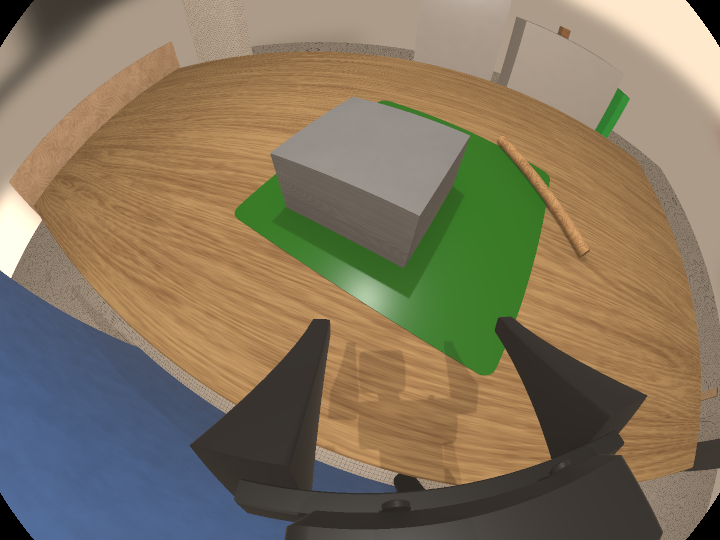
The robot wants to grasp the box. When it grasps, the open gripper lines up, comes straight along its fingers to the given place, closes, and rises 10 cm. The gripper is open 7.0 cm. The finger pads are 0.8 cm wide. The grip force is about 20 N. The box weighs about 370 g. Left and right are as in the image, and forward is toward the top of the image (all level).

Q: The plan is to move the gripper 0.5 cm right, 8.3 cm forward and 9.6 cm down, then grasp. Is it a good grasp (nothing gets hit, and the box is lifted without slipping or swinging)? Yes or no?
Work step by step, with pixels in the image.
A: Open fingertips: (351, 263) and (432, 264)
Their height above the table: 1.6 cm
Way in: clear.
Between the pads: nothing. They close 0.5 cm to the side of it.
Answer: No

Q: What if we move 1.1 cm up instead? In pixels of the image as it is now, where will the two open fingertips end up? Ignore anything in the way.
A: (327, 318) and (508, 315)

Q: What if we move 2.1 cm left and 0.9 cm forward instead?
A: (282, 305) and (450, 307)
